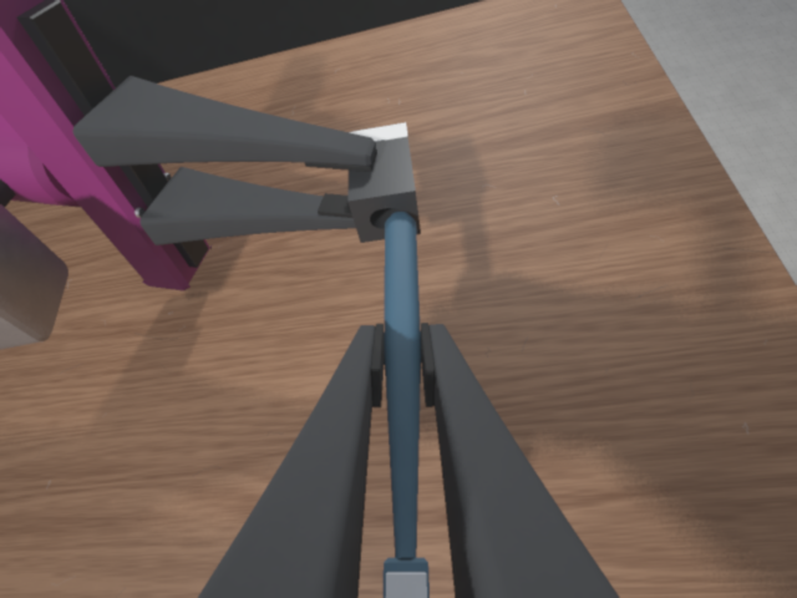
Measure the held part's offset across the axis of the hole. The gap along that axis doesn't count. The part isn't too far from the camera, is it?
No, it isn't.
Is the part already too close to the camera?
Yes
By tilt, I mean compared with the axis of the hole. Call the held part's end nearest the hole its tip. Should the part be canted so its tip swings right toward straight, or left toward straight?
Left
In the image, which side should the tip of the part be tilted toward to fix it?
Left
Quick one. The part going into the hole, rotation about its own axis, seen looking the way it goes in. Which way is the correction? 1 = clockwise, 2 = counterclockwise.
2
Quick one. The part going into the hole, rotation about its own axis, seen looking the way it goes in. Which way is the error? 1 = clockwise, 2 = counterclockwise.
1
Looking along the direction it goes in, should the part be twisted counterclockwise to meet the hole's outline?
Yes.
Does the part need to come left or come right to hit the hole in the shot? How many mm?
Left, 6 mm
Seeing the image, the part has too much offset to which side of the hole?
The right
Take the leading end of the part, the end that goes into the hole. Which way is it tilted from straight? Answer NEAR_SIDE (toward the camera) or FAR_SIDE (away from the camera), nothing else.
NEAR_SIDE
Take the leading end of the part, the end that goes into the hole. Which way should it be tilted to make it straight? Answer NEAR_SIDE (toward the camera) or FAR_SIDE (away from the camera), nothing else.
FAR_SIDE
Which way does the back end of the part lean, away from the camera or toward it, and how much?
Away from the camera, 6.3 degrees.
